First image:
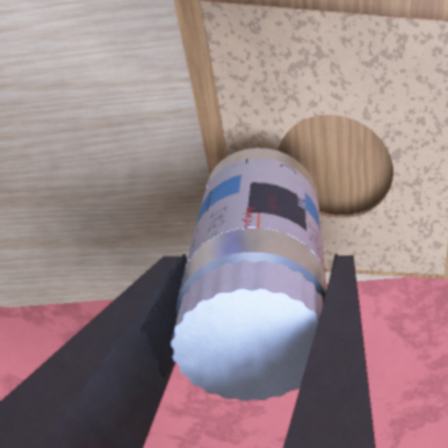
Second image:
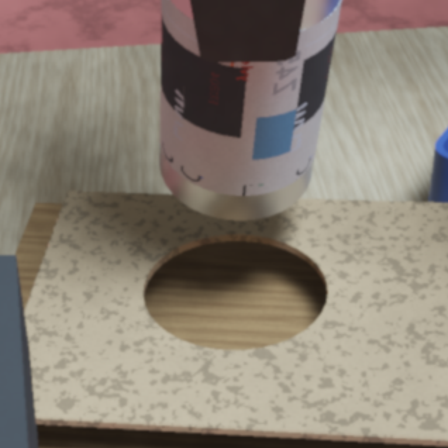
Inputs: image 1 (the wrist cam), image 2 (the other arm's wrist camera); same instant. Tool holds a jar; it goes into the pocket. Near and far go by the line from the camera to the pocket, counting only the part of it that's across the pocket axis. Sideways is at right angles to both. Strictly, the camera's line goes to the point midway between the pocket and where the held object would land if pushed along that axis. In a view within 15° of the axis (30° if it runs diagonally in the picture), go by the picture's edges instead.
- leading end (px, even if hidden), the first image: (263, 196)
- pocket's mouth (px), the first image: (335, 169)
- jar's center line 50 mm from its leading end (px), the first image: (258, 274)
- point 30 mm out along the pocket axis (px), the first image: (323, 213)
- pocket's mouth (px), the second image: (235, 288)
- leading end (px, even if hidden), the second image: (235, 169)
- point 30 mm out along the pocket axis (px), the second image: (233, 185)
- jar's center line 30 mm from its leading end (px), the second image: (244, 75)
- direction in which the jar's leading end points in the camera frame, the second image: [-0.04, 0.63, 0.78]
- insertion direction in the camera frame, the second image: [0.03, 0.78, 0.62]
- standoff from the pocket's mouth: 19.4 mm
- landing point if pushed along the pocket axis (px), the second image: (236, 232)
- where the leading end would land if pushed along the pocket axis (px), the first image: (275, 169)

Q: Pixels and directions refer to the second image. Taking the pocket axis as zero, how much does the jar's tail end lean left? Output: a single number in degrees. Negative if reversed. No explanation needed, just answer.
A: -4

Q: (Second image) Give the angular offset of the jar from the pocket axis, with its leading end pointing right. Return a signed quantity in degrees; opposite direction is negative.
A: -4

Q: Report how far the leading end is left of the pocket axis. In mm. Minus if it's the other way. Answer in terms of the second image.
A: -0.4

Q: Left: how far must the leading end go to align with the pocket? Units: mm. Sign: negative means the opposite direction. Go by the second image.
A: +0.4

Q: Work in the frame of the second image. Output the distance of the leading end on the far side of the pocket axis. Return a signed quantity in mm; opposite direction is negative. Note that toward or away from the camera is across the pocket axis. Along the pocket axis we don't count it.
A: +23.3

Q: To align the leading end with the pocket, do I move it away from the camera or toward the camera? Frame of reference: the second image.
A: toward

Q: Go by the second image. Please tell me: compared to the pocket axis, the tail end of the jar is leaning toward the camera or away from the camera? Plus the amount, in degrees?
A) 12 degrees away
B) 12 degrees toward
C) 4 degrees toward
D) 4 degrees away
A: B

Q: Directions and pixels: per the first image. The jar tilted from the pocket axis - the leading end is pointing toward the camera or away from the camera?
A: away
